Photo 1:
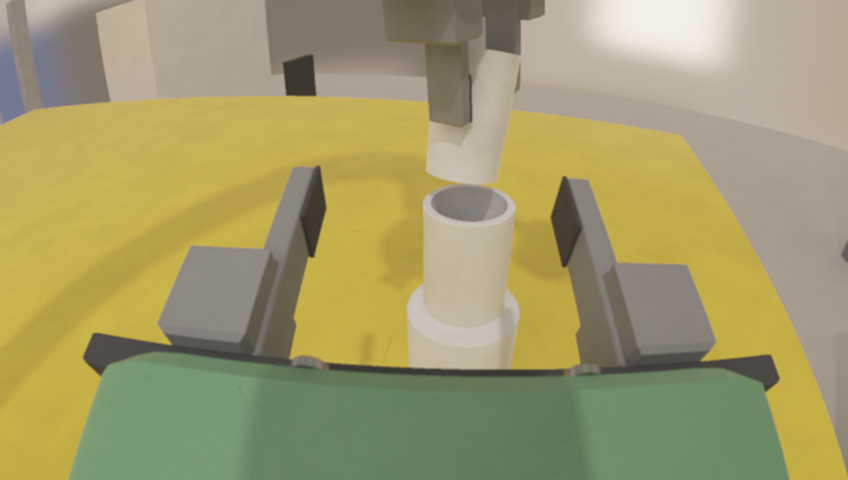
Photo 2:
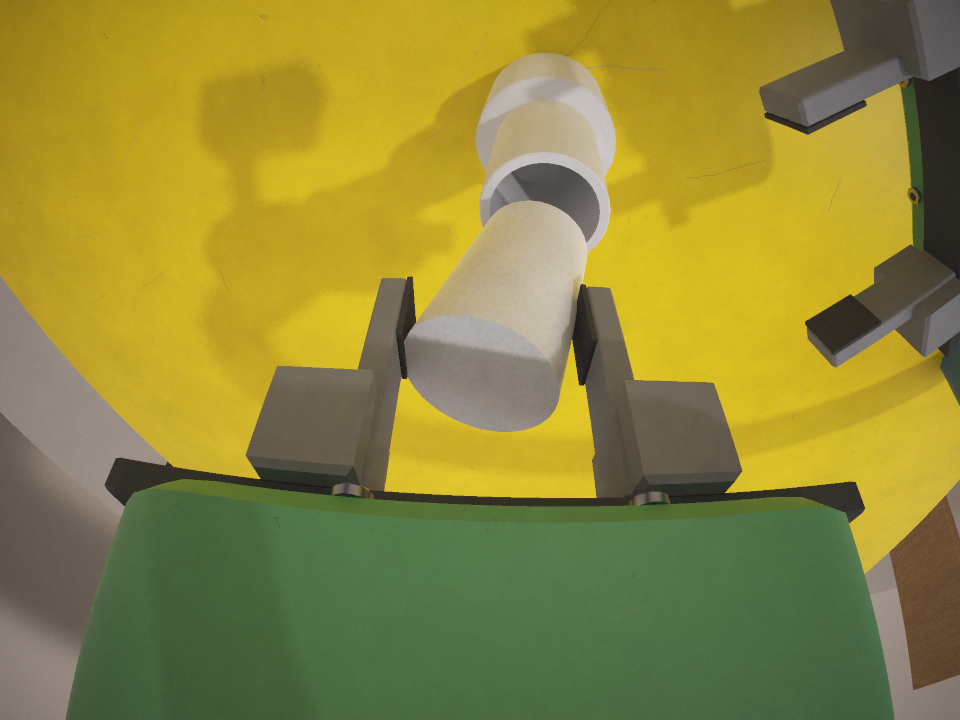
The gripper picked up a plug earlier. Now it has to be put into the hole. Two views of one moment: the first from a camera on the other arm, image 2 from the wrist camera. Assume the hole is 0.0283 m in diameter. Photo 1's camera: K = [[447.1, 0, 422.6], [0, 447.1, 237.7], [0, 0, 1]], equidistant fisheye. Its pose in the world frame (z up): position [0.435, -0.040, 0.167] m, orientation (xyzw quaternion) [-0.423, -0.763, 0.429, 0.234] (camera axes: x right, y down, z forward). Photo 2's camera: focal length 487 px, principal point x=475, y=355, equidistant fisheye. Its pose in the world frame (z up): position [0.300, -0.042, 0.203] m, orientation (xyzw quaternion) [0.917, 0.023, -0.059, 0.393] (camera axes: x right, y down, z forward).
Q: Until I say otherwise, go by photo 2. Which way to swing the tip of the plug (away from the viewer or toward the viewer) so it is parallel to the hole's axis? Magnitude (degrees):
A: toward, 1°

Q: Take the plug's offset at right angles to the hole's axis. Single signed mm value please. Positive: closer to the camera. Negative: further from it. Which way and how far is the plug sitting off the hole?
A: -4.5

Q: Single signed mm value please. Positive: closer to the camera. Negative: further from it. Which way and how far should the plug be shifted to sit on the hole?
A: 4.5

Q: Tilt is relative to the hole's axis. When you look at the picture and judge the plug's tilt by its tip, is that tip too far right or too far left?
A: The tip is too far right.

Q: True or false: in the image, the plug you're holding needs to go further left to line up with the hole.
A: False

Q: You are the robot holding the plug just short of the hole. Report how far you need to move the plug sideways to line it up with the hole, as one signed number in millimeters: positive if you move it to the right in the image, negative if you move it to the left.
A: +2.1 mm

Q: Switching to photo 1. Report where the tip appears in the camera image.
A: x=461, y=173

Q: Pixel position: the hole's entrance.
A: x=469, y=202

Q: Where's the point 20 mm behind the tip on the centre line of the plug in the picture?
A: x=469, y=119

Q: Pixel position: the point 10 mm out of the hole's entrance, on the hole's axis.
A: x=470, y=177

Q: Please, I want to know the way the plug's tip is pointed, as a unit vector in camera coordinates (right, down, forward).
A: [-0.11, 0.92, 0.38]

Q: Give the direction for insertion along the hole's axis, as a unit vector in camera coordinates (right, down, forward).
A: [0.01, 0.85, 0.52]

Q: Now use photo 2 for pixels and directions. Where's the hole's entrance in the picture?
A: x=544, y=213

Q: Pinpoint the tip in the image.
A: x=534, y=248

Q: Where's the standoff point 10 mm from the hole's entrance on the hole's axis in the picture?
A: x=544, y=233

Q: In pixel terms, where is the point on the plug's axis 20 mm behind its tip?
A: x=513, y=296

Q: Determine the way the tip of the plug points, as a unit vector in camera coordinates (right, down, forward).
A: [0.31, -0.68, 0.66]

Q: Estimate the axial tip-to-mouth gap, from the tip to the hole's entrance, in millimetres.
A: 9.8 mm

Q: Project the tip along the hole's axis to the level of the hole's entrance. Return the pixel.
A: x=535, y=227

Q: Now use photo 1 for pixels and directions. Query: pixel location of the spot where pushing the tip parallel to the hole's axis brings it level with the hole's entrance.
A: x=460, y=197

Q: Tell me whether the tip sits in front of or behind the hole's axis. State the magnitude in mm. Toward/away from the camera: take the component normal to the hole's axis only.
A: behind, 3.8 mm
